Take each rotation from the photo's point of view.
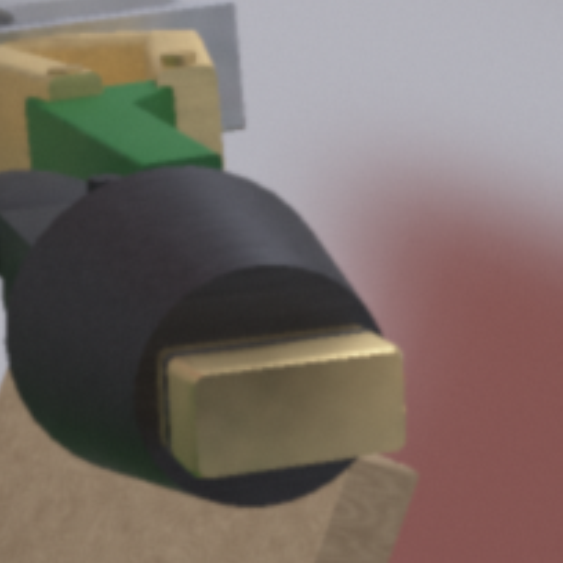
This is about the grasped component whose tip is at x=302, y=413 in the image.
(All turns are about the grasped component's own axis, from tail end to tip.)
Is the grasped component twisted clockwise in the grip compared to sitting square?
Yes

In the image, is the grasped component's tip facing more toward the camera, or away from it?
Toward
